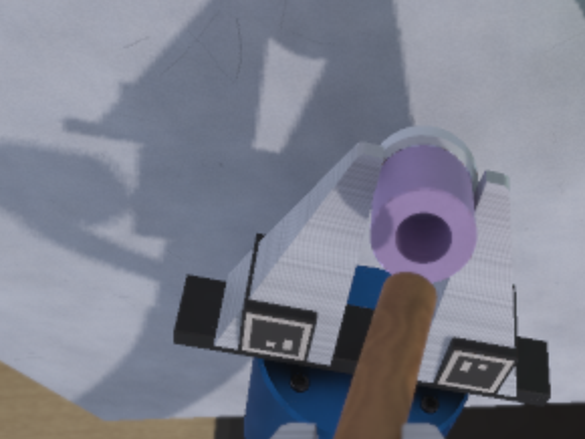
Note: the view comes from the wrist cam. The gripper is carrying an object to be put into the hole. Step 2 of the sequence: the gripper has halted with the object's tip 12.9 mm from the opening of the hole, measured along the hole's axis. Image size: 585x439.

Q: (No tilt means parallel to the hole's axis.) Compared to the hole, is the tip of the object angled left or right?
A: Right.
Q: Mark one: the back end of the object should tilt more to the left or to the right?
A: right
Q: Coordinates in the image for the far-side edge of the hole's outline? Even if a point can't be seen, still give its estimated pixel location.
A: (423, 263)
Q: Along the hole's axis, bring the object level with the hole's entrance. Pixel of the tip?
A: (410, 256)
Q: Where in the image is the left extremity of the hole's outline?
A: (394, 238)
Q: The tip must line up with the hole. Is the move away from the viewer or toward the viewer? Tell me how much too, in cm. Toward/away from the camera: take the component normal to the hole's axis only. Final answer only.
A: toward, 0.40 cm
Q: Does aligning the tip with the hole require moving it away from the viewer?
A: no
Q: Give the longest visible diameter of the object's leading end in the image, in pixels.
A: 56 px
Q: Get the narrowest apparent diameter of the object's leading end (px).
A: 43 px
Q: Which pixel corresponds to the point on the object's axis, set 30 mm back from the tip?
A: (375, 414)
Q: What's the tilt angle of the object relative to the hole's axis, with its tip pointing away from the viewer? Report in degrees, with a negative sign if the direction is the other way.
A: -5
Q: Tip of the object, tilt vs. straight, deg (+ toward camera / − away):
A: 5°
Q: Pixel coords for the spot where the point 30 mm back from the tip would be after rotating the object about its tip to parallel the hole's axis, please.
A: (408, 403)
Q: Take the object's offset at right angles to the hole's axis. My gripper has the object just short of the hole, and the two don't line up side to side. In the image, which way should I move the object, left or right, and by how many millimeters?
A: Right, 2.6 mm
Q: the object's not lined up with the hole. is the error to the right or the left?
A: to the left
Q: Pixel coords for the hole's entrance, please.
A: (423, 238)
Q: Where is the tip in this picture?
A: (409, 294)
